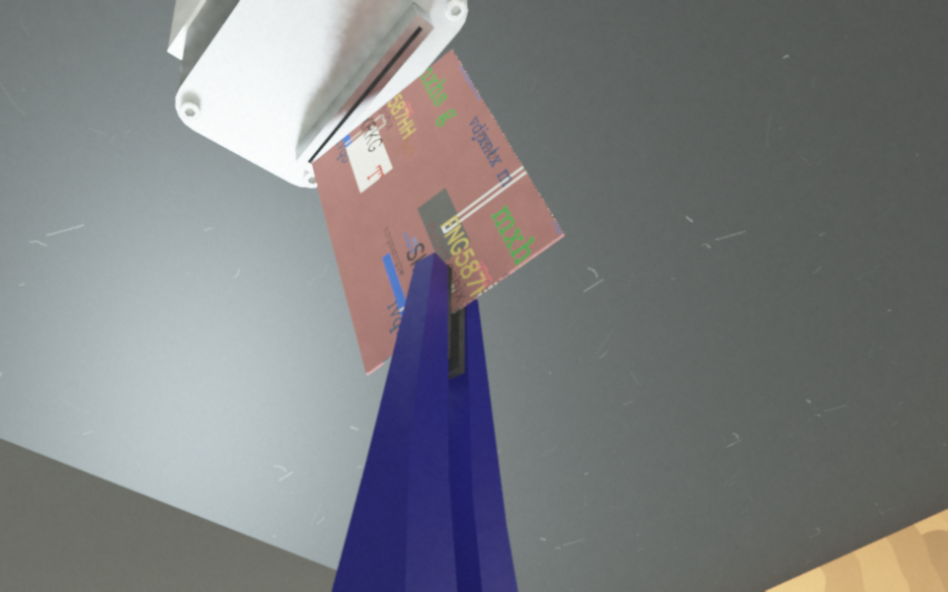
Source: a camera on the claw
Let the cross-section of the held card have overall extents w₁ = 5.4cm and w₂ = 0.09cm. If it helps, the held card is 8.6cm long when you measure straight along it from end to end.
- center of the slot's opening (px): [361, 98]
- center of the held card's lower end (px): [380, 108]
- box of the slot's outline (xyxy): [307, 28, 421, 162]
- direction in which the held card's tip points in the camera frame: [-0.29, -0.67, 0.68]
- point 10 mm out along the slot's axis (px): [365, 116]
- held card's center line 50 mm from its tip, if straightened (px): [403, 212]
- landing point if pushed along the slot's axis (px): [379, 104]

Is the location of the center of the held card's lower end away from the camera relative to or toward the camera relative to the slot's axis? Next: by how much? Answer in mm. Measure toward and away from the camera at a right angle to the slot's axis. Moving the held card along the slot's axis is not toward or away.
away, 3.0 mm

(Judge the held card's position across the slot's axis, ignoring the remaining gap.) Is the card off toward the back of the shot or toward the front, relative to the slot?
Toward the back

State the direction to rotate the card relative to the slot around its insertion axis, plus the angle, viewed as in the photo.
counterclockwise, 13°

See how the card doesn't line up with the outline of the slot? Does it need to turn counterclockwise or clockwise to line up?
counterclockwise

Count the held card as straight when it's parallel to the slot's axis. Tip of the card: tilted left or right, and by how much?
Left by 5°

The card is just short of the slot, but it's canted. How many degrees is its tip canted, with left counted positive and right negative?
+5°
